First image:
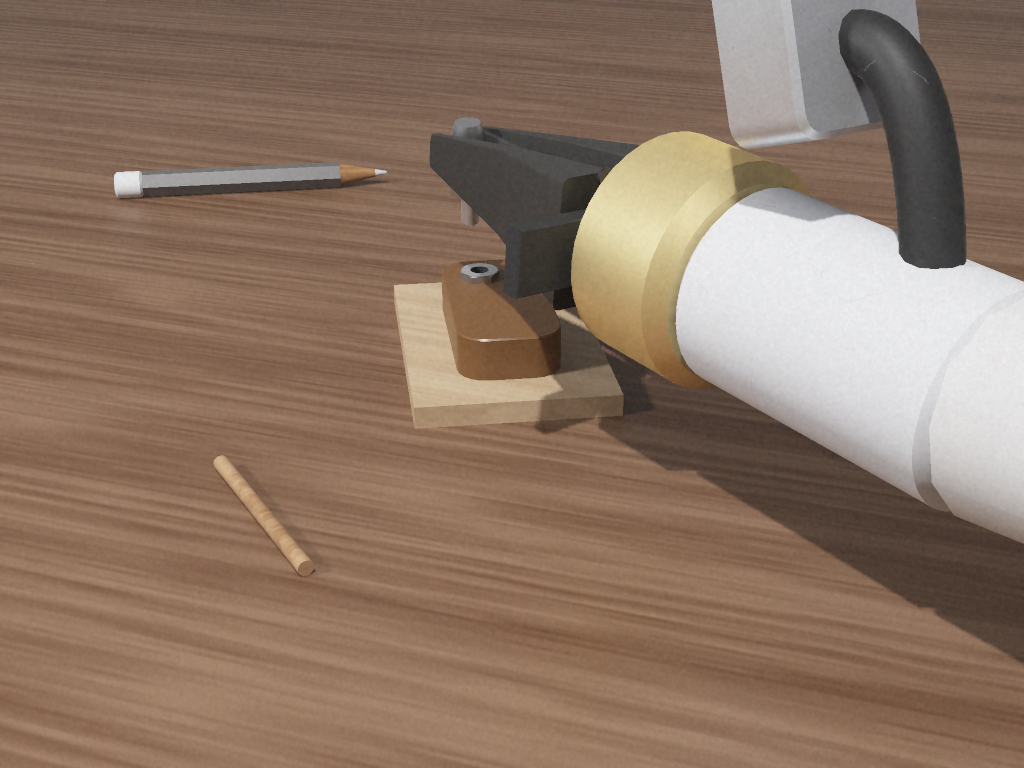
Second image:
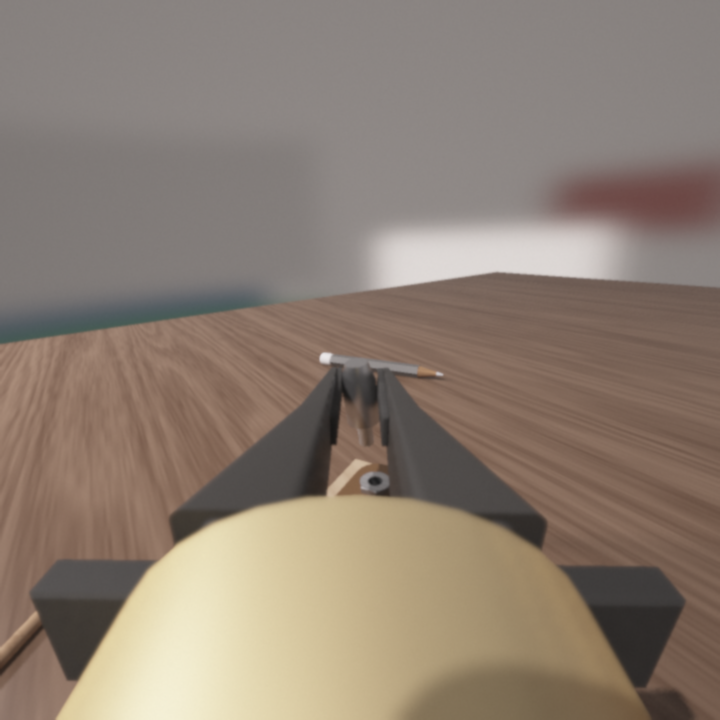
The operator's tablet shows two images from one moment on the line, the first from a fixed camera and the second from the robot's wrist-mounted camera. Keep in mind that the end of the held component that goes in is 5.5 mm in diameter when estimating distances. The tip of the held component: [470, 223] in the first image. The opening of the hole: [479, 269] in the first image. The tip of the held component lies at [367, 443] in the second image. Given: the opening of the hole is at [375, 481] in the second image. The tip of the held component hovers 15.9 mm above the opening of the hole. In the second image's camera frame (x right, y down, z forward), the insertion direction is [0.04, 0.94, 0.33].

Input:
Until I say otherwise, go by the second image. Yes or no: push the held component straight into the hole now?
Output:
No. Tilt the held component's top 4 degrees to the right and 5 degrees away from the viewer, pivoting on its bottom. Move the held component 3 mm to the right and 1 mm toward the viewer. Then guide it straight in.
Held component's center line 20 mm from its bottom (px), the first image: [468, 164]
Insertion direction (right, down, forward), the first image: [0.00, 0.90, 0.44]
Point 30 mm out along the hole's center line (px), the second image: [372, 411]
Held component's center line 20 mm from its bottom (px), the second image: [360, 398]
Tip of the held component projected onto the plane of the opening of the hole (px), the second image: [368, 479]
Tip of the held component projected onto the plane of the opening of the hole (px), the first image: [470, 270]

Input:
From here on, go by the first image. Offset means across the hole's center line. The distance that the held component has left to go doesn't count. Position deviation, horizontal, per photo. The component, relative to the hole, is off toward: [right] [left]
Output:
Left

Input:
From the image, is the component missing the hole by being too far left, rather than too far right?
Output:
Yes

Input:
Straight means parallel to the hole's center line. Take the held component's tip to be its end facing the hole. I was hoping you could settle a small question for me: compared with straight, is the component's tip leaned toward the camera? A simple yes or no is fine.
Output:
No

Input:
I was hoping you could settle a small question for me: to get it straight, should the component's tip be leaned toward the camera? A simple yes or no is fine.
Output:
Yes
